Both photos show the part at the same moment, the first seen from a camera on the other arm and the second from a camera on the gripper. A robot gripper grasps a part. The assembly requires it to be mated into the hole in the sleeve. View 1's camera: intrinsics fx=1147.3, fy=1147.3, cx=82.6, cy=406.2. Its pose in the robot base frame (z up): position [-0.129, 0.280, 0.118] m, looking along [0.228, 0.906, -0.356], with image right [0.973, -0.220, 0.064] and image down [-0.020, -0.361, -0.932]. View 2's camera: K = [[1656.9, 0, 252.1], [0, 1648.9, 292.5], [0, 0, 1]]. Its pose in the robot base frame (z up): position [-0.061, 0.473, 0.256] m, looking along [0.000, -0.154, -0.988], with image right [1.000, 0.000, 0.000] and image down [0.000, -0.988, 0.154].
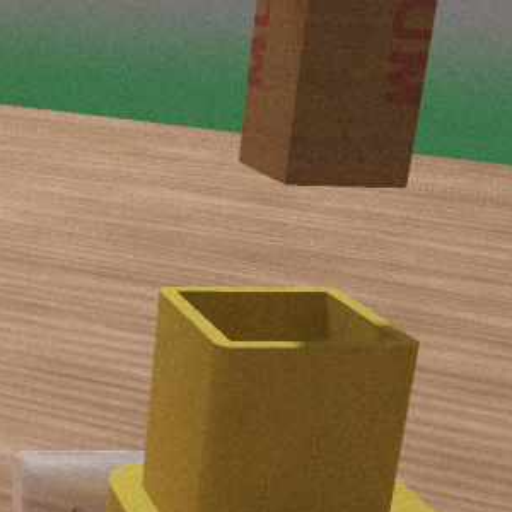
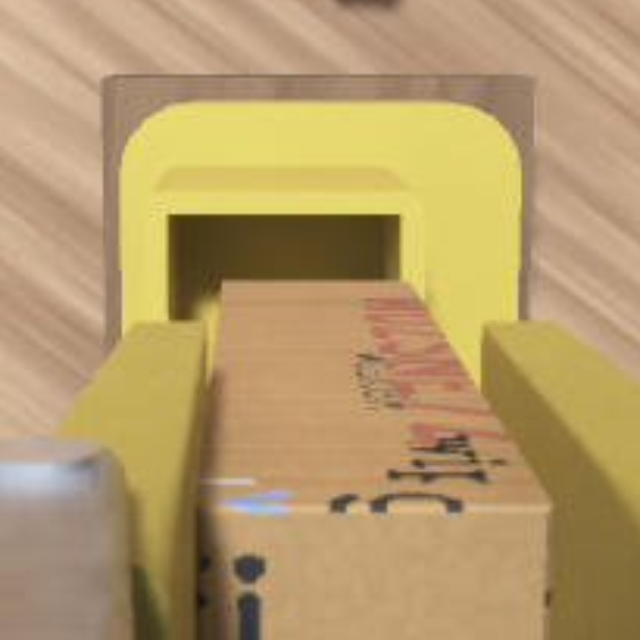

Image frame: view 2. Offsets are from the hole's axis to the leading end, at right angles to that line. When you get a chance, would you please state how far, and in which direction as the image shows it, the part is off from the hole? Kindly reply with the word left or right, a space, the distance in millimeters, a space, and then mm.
right 3 mm
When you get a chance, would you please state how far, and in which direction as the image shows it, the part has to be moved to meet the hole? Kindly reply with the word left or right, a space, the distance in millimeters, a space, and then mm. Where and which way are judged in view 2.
left 3 mm
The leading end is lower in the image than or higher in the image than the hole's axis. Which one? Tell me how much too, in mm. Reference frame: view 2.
lower, 1 mm
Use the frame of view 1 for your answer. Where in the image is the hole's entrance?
x=282, y=314
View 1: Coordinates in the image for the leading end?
x=319, y=175
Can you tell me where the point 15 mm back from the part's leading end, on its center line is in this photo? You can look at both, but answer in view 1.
x=333, y=71
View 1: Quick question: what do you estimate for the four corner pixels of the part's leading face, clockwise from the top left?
x=238, y=163, x=350, y=166, x=406, y=188, x=284, y=185
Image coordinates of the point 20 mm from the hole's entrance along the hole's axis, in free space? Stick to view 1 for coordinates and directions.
x=299, y=185
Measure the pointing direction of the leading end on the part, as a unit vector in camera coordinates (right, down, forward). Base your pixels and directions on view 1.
[-0.06, 0.93, 0.36]
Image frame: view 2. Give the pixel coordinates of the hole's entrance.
x=284, y=329
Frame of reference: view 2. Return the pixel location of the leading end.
x=315, y=371
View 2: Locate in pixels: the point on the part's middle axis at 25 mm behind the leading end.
x=325, y=429
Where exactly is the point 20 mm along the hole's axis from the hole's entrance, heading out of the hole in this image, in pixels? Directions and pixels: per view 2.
x=287, y=363
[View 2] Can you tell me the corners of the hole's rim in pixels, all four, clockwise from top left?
x=166, y=214, x=401, y=214, x=398, y=441, x=168, y=441
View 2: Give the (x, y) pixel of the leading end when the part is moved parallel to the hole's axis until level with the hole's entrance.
x=308, y=333
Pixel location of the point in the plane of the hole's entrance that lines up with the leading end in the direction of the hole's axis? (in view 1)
x=300, y=315
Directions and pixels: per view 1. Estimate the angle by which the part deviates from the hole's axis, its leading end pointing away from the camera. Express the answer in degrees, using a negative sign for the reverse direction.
0
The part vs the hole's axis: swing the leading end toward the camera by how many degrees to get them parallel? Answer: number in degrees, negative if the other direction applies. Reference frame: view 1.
0
